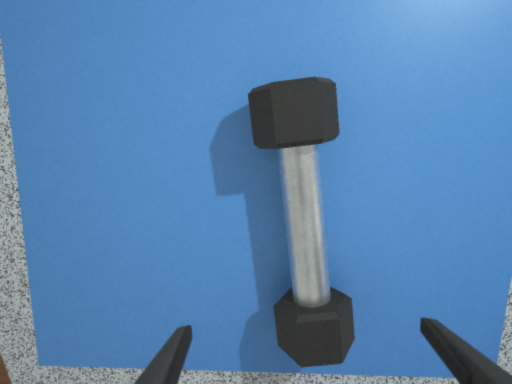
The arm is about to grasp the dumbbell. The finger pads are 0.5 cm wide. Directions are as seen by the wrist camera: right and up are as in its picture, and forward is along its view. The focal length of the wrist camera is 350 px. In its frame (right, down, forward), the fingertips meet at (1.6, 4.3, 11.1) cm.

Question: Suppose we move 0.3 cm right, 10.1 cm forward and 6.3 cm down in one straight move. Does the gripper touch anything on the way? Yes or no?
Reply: No
